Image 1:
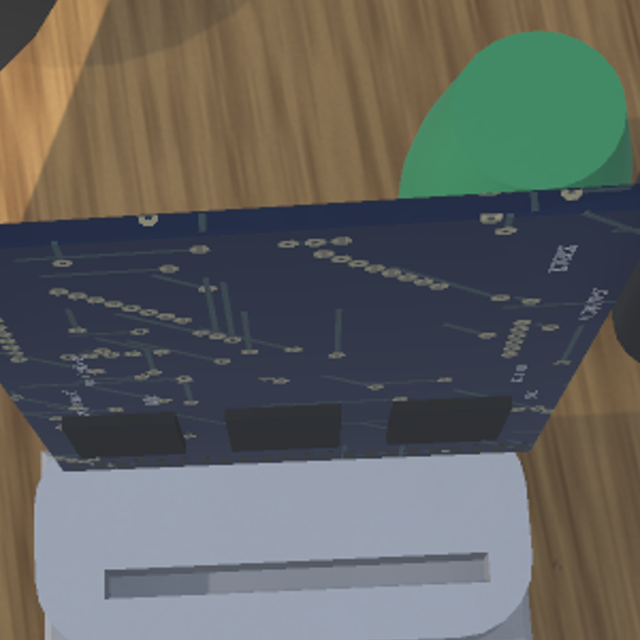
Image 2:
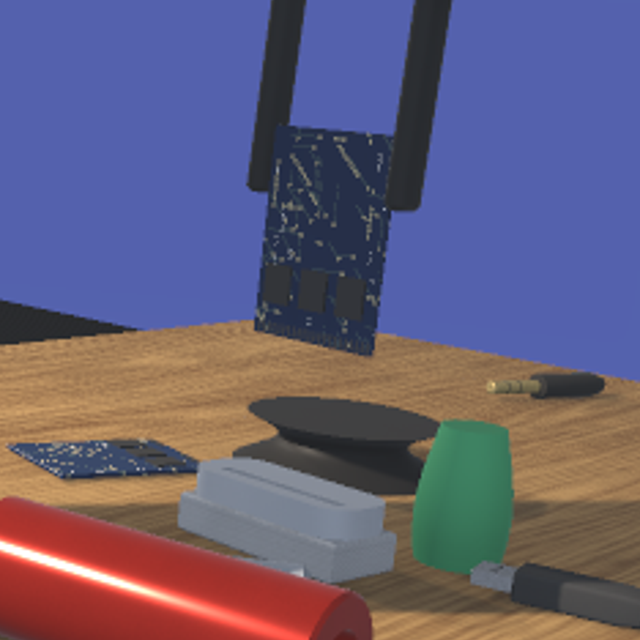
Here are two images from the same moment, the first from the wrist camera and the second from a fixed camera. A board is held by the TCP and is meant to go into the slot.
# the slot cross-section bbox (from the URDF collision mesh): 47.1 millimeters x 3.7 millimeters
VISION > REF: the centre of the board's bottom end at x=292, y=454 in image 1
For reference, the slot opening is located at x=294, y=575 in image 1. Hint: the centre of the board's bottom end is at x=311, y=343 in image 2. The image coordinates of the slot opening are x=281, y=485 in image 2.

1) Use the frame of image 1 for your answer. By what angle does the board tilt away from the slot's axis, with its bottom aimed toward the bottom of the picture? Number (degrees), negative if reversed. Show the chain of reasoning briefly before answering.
Bottom at x=292, y=454
50 mm back along its center line: x=281, y=291
If it were straight, that would be at x=281, y=291
The difference has a component of 0.0 px toward the bottom of the picture
At about 14.07 px/mm, that's 0.0 / 14.07 = 0.0 mm
Its back end leans asin(0.0 / 50) = 0° that way
So: 0

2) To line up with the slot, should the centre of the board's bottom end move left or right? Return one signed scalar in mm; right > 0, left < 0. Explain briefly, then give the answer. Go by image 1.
Bottom at x=292, y=454, slot at x=294, y=575
Gap along the axis ≈ 44.2 mm
Pushed straight in, it lands at x=297, y=533
Its miss has a component of 4.4 px right
Scale that way ≈ 8.16 px/mm
Offset = 4.4 / 8.16 = 0.5 mm
So: -0.5

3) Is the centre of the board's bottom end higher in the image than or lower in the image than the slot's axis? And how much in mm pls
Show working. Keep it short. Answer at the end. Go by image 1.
Bottom at x=292, y=454, slot at x=294, y=575
Gap along the axis ≈ 44.2 mm
Pushed straight in, it lands at x=297, y=533
Its miss has a component of 42.7 px toward the top of the picture
Scale that way ≈ 8.01 px/mm
Offset = 42.7 / 8.01 = 5.3 mm
So: higher, 5.3 mm
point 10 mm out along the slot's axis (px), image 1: x=293, y=563
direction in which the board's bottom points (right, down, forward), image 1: [0.13, 0.22, 0.97]
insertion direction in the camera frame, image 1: [0.13, 0.22, 0.97]
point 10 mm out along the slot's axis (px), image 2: x=285, y=454
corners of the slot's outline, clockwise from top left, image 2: x=220, y=468, x=228, y=466, x=346, y=505, x=338, y=506
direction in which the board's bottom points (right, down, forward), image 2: [-0.06, 0.98, 0.21]
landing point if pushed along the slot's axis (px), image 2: x=294, y=484
